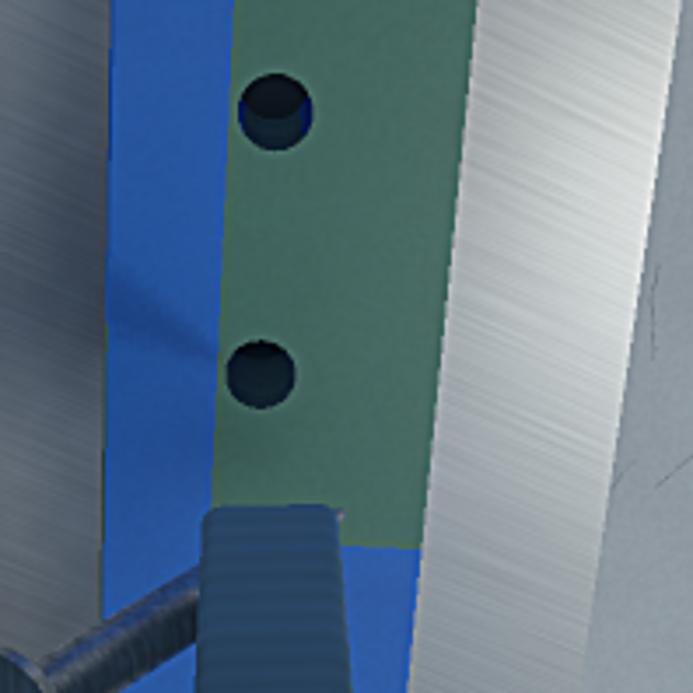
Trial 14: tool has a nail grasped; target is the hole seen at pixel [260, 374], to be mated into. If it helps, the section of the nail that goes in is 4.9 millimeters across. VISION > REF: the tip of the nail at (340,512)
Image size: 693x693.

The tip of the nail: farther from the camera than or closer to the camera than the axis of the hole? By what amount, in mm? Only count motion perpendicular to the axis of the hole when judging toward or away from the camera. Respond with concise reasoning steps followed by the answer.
Tip at (340,512), hole at (260,374)
Gap along the axis ≈ 9.9 mm
Pushed straight in, it lands at (335,470)
Its miss has a component of 100.5 px farther from the camera
Scale that way ≈ 11.18 px/mm
Offset = 100.5 / 11.18 = 9.0 mm
Answer: farther, 9.0 mm
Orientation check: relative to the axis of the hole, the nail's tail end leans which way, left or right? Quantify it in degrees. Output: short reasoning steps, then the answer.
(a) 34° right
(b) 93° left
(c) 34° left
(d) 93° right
Tip at (340,512)
30 mm back along its center line: (113,655)
If it were straight, that would be at (359,679)
The difference has a component of 247.0 px left
At about 14.71 px/mm, that's 247.0 / 14.71 = 16.8 mm
Its tail end leans asin(16.8 / 30) = 34° that way, so its tip points right
Answer: c
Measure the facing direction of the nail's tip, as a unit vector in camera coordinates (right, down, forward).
[0.55, -0.38, 0.74]
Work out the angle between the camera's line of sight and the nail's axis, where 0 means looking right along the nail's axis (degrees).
38°
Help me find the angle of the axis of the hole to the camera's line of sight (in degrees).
17°
